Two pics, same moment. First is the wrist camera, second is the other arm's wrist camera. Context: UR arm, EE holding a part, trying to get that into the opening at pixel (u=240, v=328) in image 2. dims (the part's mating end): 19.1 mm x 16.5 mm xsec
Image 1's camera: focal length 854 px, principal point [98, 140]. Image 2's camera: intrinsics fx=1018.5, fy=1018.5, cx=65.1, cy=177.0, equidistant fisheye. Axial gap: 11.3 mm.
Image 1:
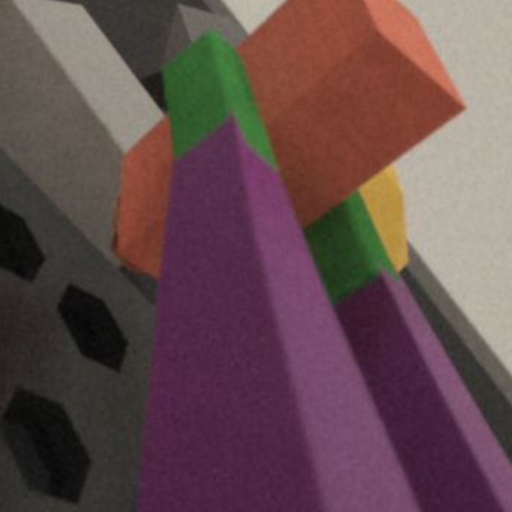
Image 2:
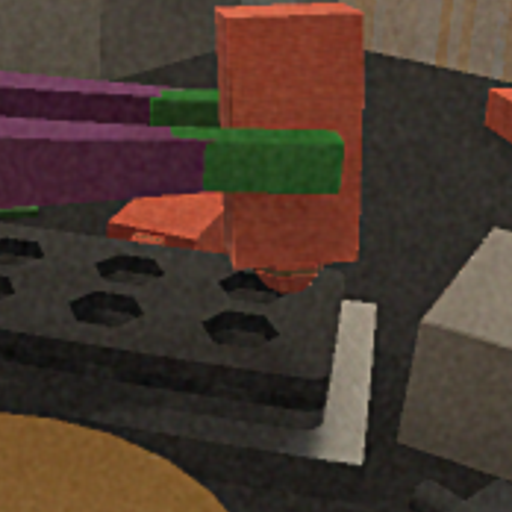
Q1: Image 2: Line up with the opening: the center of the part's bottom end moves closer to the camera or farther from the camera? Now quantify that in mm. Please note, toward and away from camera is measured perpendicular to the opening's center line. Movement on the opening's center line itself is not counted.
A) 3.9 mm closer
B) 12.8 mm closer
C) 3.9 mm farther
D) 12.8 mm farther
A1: A

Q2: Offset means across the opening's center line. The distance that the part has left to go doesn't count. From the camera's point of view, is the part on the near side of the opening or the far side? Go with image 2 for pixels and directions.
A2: The far side.

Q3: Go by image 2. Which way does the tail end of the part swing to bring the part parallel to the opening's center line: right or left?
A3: Right

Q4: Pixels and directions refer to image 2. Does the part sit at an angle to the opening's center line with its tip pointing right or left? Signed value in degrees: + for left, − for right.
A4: -5.4

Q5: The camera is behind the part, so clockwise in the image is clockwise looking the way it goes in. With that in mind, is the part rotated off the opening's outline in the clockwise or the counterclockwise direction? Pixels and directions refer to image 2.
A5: It's rotated off in the counterclockwise direction.

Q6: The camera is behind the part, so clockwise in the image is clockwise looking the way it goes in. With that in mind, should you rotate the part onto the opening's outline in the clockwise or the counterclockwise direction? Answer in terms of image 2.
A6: Rotate it in the clockwise direction.

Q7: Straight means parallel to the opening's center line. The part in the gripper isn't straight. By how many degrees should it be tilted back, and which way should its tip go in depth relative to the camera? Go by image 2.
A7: 4.0°, tip away from the camera

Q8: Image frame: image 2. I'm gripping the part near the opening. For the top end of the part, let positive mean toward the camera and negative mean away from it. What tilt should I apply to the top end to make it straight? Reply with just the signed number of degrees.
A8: 4.0

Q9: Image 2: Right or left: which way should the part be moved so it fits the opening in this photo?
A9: left

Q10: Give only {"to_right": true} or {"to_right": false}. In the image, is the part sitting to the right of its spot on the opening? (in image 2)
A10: {"to_right": true}
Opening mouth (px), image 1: [93, 326]
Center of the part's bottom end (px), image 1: [128, 252]
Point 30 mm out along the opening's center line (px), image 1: [210, 239]
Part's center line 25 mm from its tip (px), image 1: [216, 177]
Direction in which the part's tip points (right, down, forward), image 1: [-0.63, 0.61, 0.47]
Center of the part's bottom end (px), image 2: [288, 285]
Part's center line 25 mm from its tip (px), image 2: [289, 187]
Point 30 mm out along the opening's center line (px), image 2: [250, 217]
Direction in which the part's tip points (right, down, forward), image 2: [0.06, 0.96, 0.27]
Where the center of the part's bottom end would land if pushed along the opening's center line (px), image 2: [284, 325]
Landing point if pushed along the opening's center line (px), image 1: [88, 283]
